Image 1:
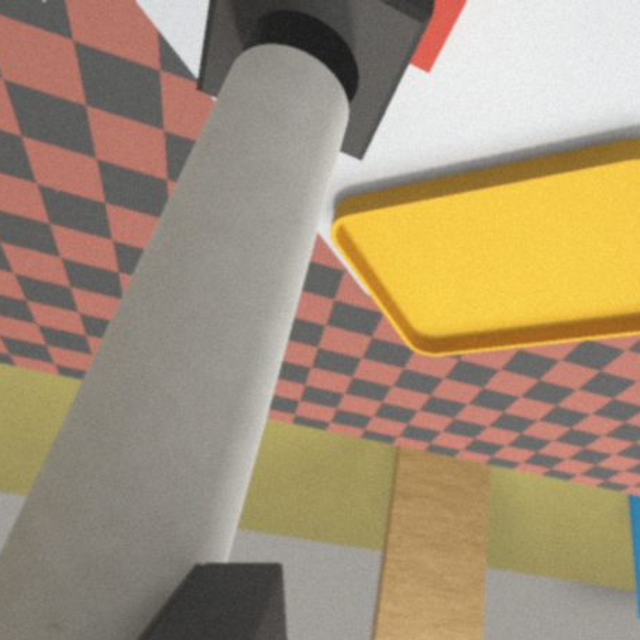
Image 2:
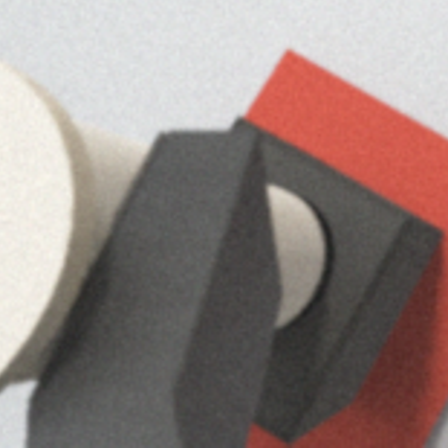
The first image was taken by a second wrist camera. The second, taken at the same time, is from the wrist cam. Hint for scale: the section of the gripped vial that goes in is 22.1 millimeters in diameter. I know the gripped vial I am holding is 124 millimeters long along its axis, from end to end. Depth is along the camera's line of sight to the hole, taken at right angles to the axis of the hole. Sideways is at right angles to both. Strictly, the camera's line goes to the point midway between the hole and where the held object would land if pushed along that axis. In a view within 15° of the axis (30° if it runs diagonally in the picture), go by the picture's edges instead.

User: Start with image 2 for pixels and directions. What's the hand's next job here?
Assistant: It's lined up and straight, so push it straight in.
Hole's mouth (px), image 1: x=301, y=68
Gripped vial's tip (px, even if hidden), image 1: x=291, y=97
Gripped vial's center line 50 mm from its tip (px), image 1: x=211, y=314
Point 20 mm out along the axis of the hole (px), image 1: x=277, y=134
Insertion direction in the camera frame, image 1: [0.07, -0.84, 0.54]
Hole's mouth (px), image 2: x=267, y=261
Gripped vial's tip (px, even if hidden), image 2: x=255, y=259
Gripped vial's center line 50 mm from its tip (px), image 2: x=169, y=254
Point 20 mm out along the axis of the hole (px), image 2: x=240, y=259
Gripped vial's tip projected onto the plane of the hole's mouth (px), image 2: x=267, y=260
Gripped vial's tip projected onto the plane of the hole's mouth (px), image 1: x=301, y=68
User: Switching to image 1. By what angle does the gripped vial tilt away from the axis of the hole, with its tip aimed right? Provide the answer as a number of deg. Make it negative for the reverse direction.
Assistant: 0
